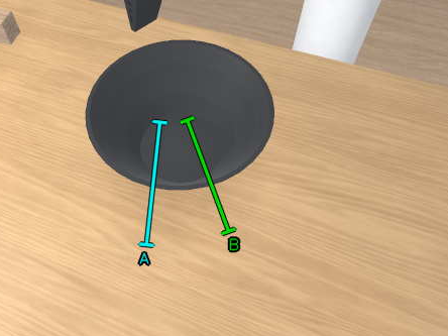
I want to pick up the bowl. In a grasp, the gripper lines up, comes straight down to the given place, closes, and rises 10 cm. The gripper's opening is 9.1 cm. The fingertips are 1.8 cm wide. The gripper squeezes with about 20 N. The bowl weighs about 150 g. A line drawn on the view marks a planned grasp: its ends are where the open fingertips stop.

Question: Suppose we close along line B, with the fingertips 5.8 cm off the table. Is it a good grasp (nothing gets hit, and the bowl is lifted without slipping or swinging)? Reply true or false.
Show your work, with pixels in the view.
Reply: Open fingertips: (187, 120) and (228, 231)
Way in: clear.
The fingers overlap it by 0.5 cm from their tips.
Width at the pads: 0.6 cm
Once gripped, the pads press on it about 15° from head-on.
Weight: about 150 g
Center of mass: (180, 130), 7.0 cm horizontally from the middle of where it's gripped
That's more twist than the pads can resist.
Answer: false
